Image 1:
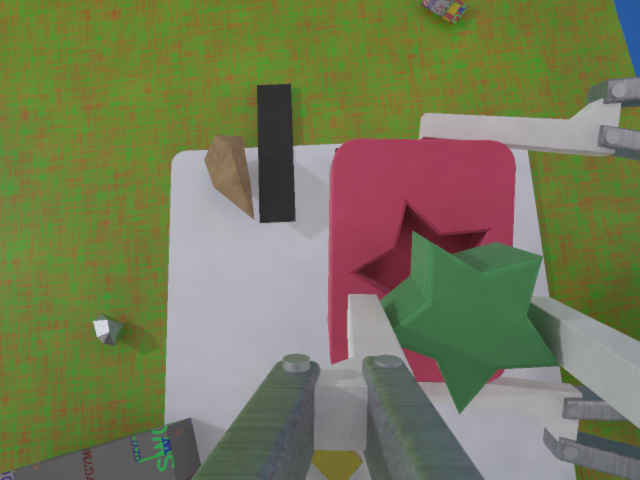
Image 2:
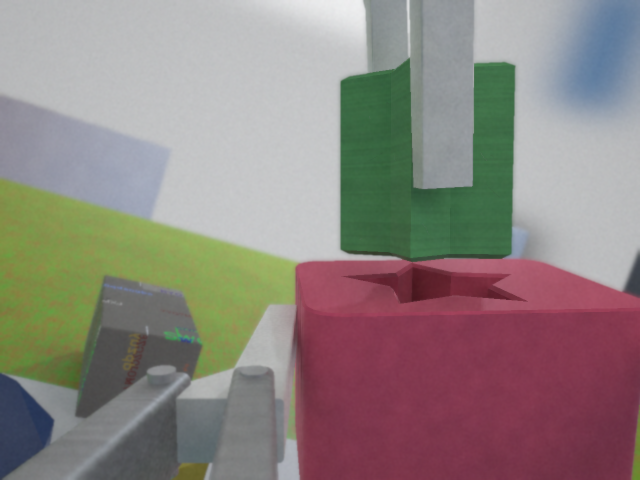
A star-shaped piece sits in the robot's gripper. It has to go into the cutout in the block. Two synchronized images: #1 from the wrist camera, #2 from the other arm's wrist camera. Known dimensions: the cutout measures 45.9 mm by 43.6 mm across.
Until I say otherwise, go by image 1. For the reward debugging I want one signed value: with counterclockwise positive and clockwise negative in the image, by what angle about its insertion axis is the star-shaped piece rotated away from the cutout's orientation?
11°
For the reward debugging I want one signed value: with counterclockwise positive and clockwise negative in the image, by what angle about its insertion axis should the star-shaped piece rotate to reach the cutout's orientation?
-11°
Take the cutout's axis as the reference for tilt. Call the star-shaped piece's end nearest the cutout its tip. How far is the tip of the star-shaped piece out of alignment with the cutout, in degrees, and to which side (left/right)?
5 degrees, right
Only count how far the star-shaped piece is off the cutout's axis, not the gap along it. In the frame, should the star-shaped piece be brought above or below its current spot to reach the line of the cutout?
Above
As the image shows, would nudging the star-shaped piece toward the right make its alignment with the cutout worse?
Yes
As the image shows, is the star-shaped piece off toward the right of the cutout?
Yes
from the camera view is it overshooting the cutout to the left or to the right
to the right
